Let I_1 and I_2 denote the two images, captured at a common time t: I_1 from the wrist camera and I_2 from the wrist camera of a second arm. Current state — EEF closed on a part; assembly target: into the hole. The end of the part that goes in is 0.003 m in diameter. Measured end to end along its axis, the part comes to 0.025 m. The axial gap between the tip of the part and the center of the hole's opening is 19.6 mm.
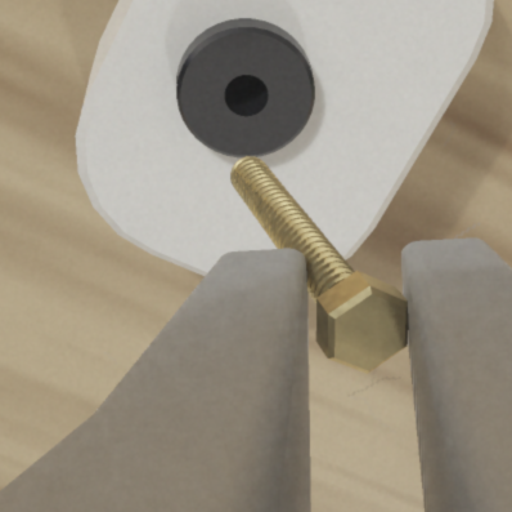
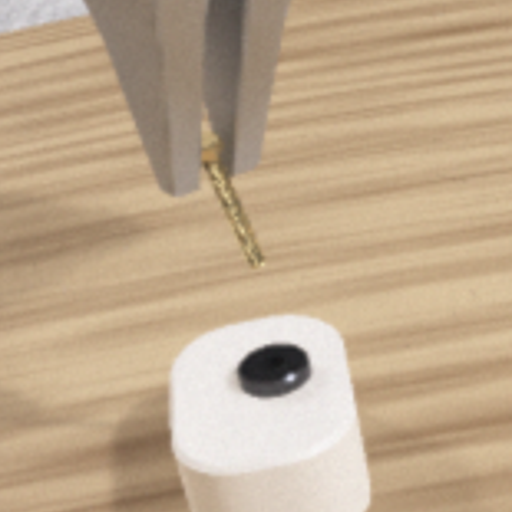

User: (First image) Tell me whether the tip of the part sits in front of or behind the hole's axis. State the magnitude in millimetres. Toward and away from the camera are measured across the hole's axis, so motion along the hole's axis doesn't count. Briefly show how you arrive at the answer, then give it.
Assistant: The first image: tip at (248, 174), hole at (246, 95)
The second image: tip at (257, 263), hole at (272, 362)
Let g be the gap along the axis, d the offset away from the first image's camera, and s the offset to the right in the first image
s ≈ -0.5 mm
In the first image it looks 5.7 mm out along the axis: 0.35 g + 0.94 d + 0.01 s = 5.7
In the second image it looks 16.0 mm out along the axis: 0.84 g + 0.48 d - 0.27 s = 16.0
Solving: g = 19.6 mm, d = -1.2 mm
So: 1.2 mm in front

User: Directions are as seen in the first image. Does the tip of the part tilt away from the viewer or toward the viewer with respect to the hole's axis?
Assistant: Away

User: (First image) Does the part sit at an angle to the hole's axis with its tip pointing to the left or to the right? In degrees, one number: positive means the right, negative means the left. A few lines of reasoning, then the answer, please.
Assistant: Tip at (248, 174)
20 mm back along its center line: (337, 290)
If it were straight, that would be at (262, 315)
The difference has a component of 77.1 px to the right
At about 17.23 px/mm, that's 77.1 / 17.23 = 4.5 mm
Its tail end leans asin(4.5 / 20) = 13° that way, so its tip points to the left
So: -13
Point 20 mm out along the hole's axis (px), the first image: (257, 190)
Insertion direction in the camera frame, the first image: [-0.12, -0.44, 0.89]
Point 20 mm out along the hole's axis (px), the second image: (250, 260)
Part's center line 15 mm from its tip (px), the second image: (225, 192)
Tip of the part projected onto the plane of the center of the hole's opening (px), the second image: (278, 363)
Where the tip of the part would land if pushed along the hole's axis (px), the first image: (239, 84)

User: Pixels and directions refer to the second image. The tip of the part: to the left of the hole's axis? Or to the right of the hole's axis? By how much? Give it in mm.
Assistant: 1.0 mm right

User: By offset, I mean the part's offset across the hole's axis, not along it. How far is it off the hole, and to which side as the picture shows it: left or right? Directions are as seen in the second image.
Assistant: 1.0 mm to the right

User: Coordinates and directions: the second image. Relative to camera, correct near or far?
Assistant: Far
